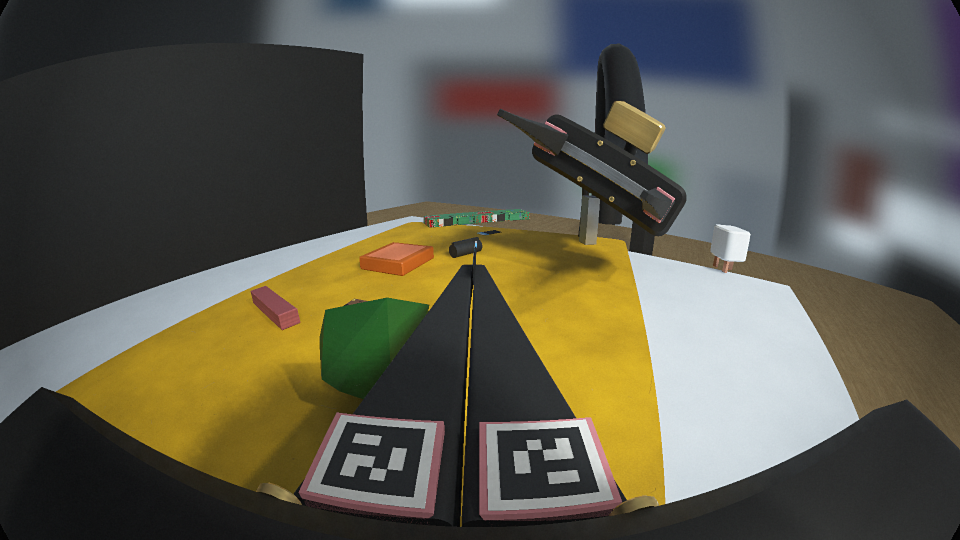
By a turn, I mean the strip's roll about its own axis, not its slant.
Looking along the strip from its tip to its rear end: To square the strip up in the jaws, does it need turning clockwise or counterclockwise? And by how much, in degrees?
clockwise, 6.8°
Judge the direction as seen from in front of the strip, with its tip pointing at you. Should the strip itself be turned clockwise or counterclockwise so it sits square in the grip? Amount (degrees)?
clockwise, 6.8°
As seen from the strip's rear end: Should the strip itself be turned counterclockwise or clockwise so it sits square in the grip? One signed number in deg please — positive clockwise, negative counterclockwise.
-6.8
